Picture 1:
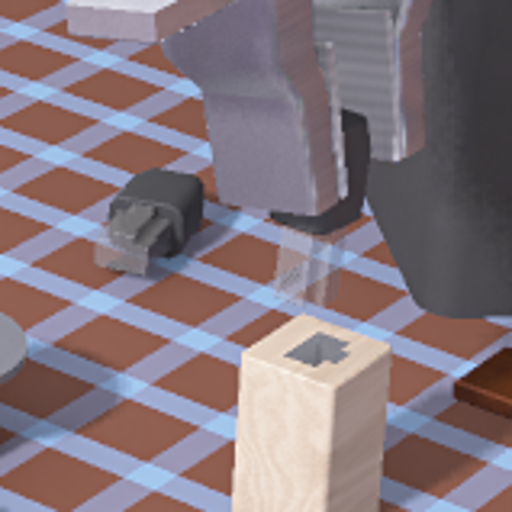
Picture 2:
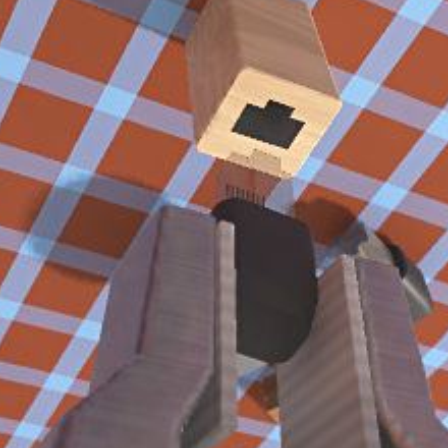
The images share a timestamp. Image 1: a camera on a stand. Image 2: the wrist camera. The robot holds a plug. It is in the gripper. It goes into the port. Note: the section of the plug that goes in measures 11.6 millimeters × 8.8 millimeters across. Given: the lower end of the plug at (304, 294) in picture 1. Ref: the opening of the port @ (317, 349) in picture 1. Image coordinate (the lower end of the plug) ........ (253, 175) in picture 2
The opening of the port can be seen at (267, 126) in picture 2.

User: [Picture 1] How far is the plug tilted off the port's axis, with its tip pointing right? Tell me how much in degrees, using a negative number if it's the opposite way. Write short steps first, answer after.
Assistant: Tip at (304, 294)
10 mm back along its center line: (311, 243)
If it were straight, that would be at (308, 245)
The difference has a component of 3.5 px right
At about 5.52 px/mm, that's 3.5 / 5.52 = 0.6 mm
Its rear end leans asin(0.6 / 10) = 3° that way, so its tip points left
So: -3
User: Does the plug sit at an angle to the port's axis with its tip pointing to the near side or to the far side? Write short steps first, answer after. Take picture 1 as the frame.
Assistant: Tip at (304, 294)
10 mm back along its center line: (311, 243)
If it were straight, that would be at (308, 245)
The difference has a component of 2.5 px to the far side
At about 2.45 px/mm, that's 2.5 / 2.45 = 1.0 mm
Its rear end leans asin(1.0 / 10) = 6° that way, so its tip points to the near side
So: Near side
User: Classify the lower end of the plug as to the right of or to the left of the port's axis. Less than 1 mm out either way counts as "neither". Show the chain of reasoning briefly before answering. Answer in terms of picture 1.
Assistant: Tip at (304, 294), port at (317, 349)
Gap along the axis ≈ 9.0 mm
Pushed straight in, it lands at (301, 338)
Its miss has a component of 16.7 px left
Scale that way ≈ 5.46 px/mm
Offset = 16.7 / 5.46 = 3.1 mm
So: Left
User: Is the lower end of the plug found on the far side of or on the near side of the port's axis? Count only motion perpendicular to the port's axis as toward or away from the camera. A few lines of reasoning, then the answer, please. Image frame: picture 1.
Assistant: Picture 1: tip at (304, 294), port at (317, 349)
Picture 2: tip at (253, 175), port at (267, 126)
Let g be the gap along the axis, d the offset away from picture 1's camera, and s the offset to the right in picture 1
s ≈ -3.1 mm
In picture 1 it looks 9.8 mm out along the axis: 0.88 g + 0.47 d = 9.8
In picture 2 it looks -4.2 mm across the axis (right is positive): -0.99 d + 0.11 s = -4.2
Solving: g = 9.1 mm, d = 3.9 mm
So: Far side
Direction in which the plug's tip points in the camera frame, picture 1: [-0.12, 0.92, 0.38]
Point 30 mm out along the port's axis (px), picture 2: (293, 250)
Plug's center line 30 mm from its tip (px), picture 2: (256, 308)
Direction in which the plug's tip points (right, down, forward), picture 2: [0.03, -0.50, 0.87]
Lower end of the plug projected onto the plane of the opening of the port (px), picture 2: (247, 142)
